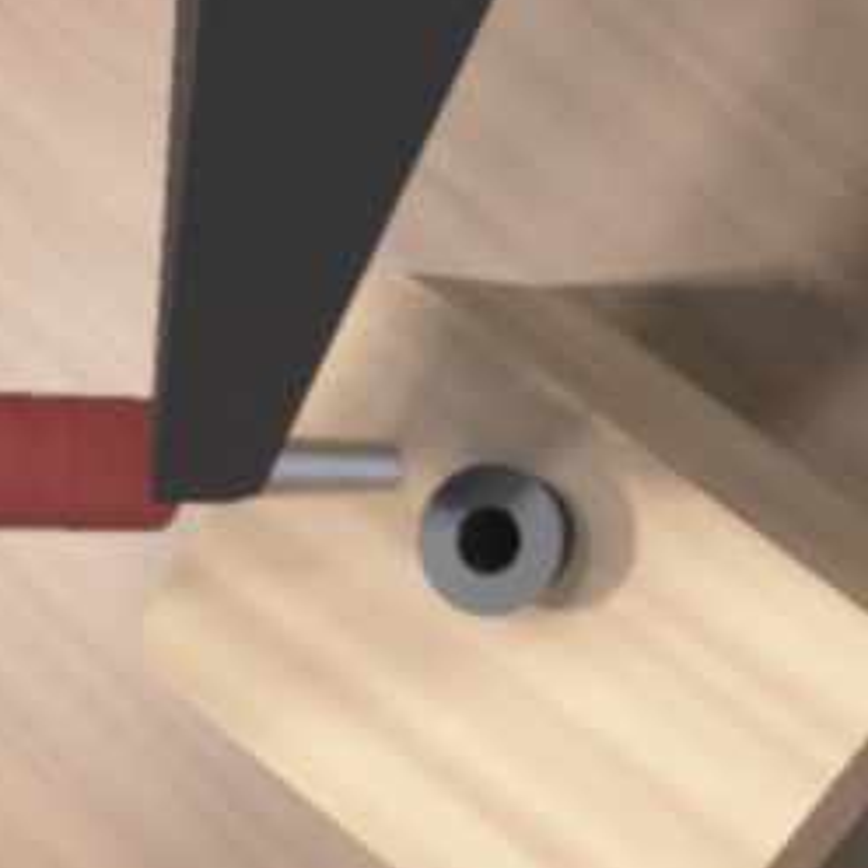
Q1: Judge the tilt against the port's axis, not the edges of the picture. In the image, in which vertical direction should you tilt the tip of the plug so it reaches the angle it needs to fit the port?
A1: Up
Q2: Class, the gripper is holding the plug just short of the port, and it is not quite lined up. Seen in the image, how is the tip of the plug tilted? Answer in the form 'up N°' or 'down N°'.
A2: down 5.7°
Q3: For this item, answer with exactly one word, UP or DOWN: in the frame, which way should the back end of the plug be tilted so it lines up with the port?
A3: DOWN
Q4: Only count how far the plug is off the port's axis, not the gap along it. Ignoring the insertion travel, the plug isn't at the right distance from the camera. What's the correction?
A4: Bring it closer to the camera.
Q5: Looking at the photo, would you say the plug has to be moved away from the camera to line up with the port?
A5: No
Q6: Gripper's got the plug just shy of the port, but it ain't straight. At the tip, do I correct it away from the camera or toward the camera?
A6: Away
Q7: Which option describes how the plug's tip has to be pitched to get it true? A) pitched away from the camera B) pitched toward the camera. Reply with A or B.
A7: A
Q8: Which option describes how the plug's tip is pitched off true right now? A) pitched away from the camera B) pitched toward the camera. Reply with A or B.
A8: B
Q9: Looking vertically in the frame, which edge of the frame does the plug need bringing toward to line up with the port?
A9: The bottom edge
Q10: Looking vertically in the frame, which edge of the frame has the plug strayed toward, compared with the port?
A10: The top edge
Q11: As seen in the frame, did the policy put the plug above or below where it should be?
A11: Above
